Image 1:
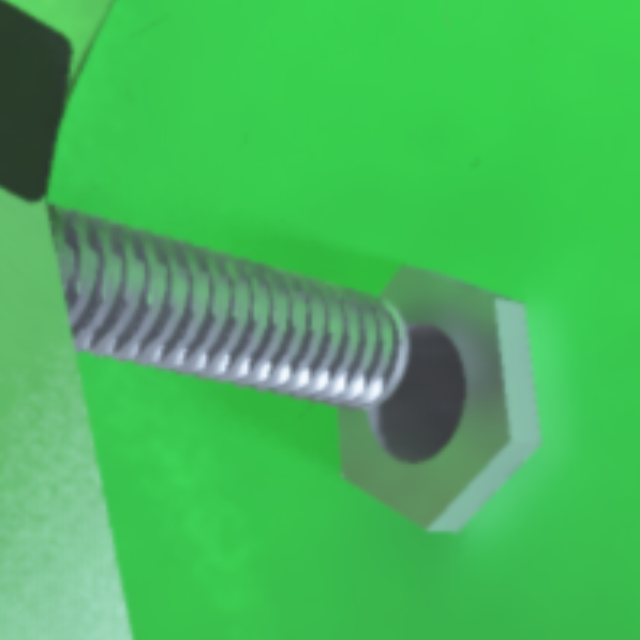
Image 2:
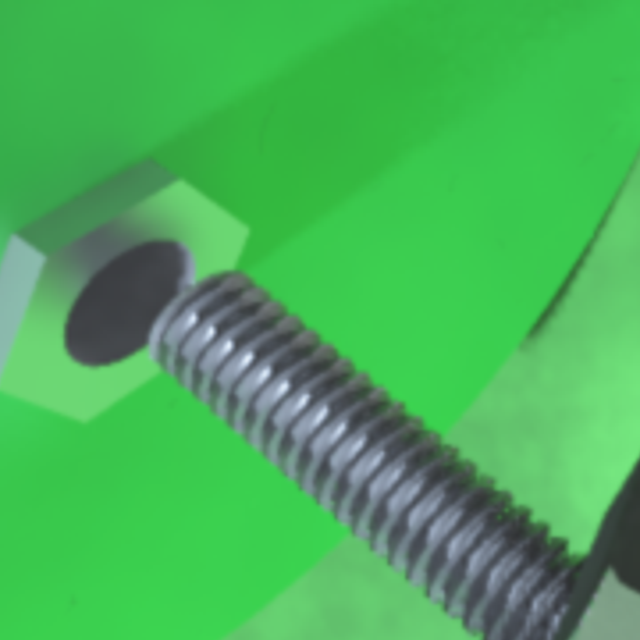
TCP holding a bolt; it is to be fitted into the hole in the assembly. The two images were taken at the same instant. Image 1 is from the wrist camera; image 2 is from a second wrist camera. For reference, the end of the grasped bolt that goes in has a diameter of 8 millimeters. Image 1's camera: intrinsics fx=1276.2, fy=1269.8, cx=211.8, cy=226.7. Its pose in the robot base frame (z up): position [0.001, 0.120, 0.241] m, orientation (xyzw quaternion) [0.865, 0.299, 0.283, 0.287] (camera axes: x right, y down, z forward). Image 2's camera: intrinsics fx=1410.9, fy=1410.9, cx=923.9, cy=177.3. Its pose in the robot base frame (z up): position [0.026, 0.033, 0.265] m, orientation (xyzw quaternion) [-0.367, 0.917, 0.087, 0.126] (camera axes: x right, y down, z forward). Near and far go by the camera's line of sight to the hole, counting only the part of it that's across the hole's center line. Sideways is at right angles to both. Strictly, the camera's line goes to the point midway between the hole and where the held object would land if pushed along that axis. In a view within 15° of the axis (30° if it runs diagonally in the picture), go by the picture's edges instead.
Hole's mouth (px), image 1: (414, 392)
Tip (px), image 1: (367, 353)
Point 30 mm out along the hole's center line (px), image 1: (8, 337)
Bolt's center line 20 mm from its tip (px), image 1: (128, 294)
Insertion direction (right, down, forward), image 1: [0.81, 0.17, 0.55]
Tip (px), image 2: (199, 315)
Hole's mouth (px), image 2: (132, 303)
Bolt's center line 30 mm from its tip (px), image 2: (538, 603)
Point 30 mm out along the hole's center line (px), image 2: (497, 561)
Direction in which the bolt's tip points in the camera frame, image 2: [-0.80, -0.56, 0.21]
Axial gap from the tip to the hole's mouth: 2.5 mm
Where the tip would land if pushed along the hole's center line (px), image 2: (172, 296)
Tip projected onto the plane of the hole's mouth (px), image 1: (394, 357)
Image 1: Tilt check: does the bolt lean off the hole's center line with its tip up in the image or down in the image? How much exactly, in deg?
Down, 4°
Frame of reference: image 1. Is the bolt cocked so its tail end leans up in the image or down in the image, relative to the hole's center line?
Up
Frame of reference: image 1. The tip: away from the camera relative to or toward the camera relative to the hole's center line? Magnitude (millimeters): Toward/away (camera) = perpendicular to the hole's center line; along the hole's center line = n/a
Away, 2.3 mm
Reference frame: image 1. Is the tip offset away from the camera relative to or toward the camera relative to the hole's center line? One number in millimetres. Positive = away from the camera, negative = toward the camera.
2.3
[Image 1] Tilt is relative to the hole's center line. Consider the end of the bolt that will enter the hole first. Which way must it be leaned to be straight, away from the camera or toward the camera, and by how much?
Toward the camera, 4°
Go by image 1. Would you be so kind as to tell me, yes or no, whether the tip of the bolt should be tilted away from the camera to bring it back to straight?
No
